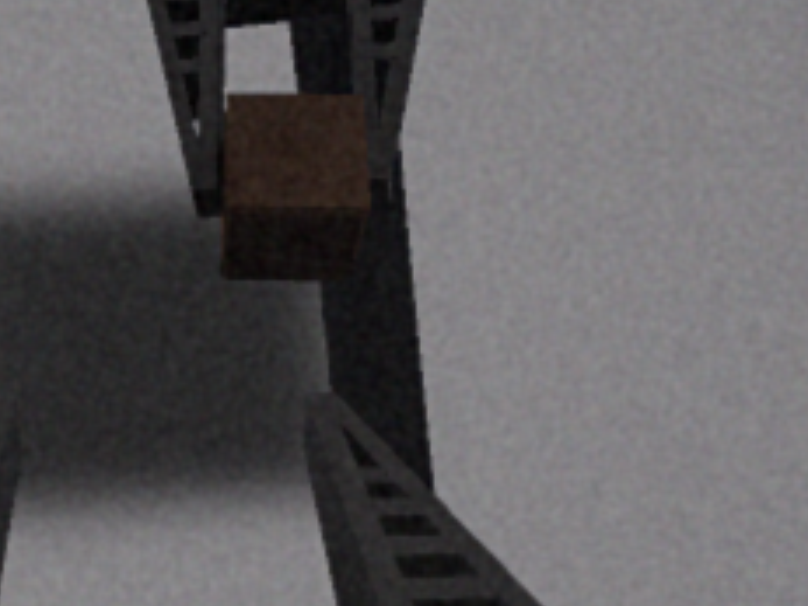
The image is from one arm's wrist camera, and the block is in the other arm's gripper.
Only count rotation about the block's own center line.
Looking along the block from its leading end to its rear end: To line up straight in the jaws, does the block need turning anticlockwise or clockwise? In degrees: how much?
8° anticlockwise
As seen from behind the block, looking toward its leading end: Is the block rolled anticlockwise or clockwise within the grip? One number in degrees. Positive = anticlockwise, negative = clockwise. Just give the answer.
8
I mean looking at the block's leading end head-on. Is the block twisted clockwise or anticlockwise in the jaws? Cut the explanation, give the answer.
Clockwise
